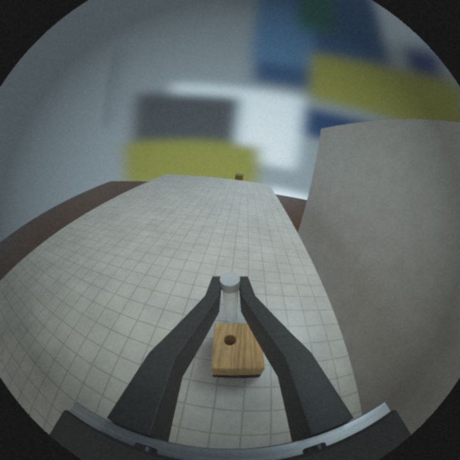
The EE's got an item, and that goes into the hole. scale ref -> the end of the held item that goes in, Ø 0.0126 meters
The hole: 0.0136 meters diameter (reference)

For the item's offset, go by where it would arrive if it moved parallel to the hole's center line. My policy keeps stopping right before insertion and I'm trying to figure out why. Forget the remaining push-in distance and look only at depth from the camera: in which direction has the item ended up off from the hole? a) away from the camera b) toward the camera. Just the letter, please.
a
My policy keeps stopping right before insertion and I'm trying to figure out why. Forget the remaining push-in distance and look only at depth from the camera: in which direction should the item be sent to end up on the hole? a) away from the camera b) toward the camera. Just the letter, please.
b
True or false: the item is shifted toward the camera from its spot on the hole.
False
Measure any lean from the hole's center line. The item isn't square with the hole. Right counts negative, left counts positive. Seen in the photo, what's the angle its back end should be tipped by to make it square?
-2.0°
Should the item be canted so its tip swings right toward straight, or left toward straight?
Left
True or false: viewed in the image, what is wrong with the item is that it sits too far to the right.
True
